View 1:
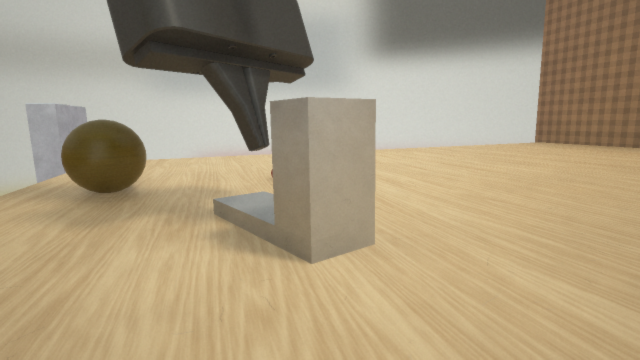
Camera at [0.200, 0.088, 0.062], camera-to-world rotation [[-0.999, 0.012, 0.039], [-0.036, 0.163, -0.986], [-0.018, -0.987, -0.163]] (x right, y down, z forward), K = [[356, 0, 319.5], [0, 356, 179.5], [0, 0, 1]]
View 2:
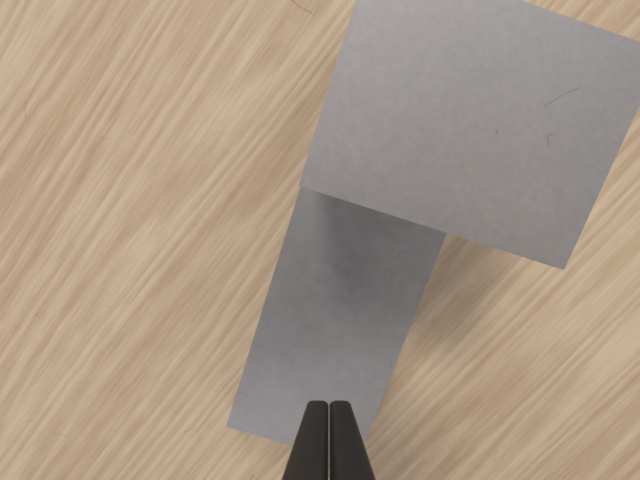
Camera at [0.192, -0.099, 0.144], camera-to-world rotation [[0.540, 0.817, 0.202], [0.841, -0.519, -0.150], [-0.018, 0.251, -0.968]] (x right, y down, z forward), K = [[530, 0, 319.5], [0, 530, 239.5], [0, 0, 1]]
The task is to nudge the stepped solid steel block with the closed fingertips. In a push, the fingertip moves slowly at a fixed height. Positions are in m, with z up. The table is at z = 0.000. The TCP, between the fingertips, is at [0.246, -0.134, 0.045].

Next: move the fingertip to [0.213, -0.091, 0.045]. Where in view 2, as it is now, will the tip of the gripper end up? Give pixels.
[428, 175]

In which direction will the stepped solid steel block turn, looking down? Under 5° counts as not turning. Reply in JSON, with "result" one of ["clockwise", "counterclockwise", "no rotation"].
{"result": "no rotation"}

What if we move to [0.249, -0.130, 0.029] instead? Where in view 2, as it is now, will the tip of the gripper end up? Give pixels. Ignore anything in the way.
[347, 381]

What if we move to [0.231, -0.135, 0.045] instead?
[282, 362]

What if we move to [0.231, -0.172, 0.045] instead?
[141, 447]

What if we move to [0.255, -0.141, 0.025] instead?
[323, 410]

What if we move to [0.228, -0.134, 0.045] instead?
[281, 350]

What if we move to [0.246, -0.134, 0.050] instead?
[328, 428]
